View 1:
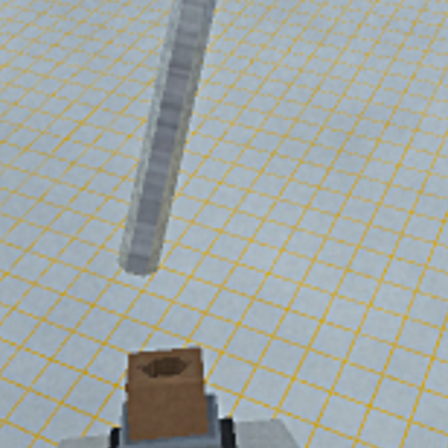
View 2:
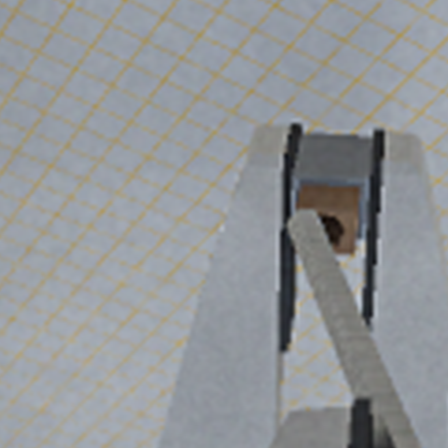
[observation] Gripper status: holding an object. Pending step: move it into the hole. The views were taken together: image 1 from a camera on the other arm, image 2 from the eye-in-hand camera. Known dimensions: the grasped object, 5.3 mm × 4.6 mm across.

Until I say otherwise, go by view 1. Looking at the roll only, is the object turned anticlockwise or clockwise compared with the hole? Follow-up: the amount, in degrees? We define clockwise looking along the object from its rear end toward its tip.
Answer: Hard to tell from this view: probably between 22 degrees clockwise and 7 degrees anticlockwise. I'd look again from closer, or from another side.
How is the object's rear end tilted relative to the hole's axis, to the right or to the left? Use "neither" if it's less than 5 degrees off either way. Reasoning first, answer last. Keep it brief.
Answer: Tip at (136, 269)
30 mm back along its center line: (185, 43)
If it were straight, that would be at (116, 38)
The difference has a component of 68.2 px to the right
At about 8.08 px/mm, that's 68.2 / 8.08 = 8.4 mm
Its rear end leans asin(8.4 / 30) = 16° that way, so its tip points to the left
=> right
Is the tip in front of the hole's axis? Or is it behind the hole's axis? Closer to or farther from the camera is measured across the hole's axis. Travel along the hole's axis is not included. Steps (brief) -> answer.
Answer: View 1: tip at (136, 269), hole at (164, 364)
View 2: tip at (303, 223), hole at (326, 231)
Let g be the gap along the axis, d the offset away from view 1's camera, and s the offset to the right in view 1
s ≈ -2.5 mm
In view 1 it looks 12.1 mm out along the axis: 0.89 g + 0.46 d + 0.01 s = 12.1
In view 2 it looks -0.8 mm out along the axis: 0.48 g - 0.87 d - 0.12 s = -0.8
Solving: g = 10.1 mm, d = 6.8 mm
=> behind
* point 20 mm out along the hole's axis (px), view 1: (152, 210)
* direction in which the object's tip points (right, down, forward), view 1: [-0.22, 0.96, 0.16]
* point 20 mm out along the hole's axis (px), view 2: (315, 301)
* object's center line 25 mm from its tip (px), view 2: (341, 314)
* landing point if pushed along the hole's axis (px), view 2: (309, 191)
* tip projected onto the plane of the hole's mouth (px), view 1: (143, 341)
